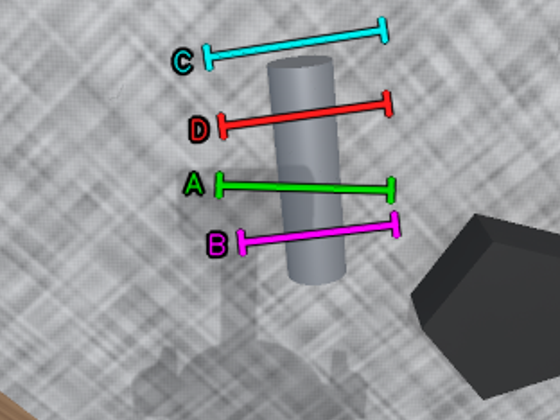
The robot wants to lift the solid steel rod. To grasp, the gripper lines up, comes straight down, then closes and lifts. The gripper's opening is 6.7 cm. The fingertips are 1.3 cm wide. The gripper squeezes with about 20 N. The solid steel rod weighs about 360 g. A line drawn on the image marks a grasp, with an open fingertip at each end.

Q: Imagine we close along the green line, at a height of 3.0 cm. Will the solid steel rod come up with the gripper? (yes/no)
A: no
